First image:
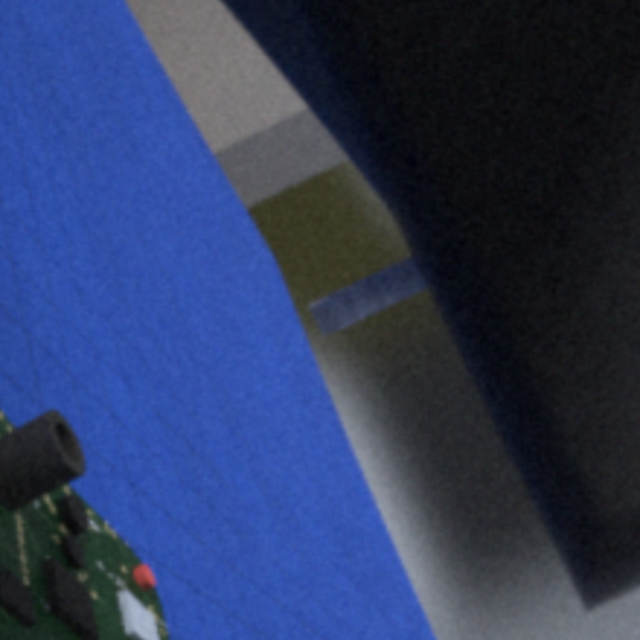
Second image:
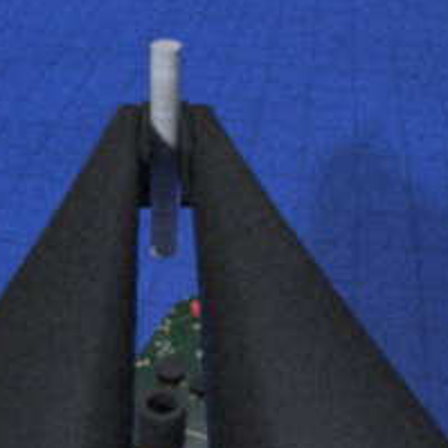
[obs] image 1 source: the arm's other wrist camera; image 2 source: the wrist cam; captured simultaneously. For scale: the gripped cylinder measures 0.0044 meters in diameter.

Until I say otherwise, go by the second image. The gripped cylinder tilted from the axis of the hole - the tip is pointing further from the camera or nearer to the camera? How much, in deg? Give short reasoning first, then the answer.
Tip at (163, 250)
30 mm back along its center line: (165, 88)
If it were straight, that would be at (164, 87)
The difference has a component of 0.0 px nearer to the camera
At about 2.85 px/mm, that's 0.0 / 2.85 = 0.0 mm
Its rear end leans asin(0.0 / 30) = 0° that way
Final answer: 0°
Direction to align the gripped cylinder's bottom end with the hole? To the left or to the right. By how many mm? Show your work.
Tip at (163, 250), hole at (162, 403)
Gap along the axis ≈ 35.1 mm
Pushed straight in, it lands at (162, 396)
Its miss has a component of 0.2 px to the right
Scale that way ≈ 5.34 px/mm
Offset = 0.2 / 5.34 = 0.0 mm
Final answer: 0.0 mm
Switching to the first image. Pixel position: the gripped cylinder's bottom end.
(317, 320)
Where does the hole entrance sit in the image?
(67, 441)
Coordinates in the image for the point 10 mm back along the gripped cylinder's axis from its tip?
(390, 285)
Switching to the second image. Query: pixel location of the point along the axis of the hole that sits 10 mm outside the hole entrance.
(162, 365)
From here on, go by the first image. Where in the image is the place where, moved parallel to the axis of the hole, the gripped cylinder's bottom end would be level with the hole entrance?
(73, 445)
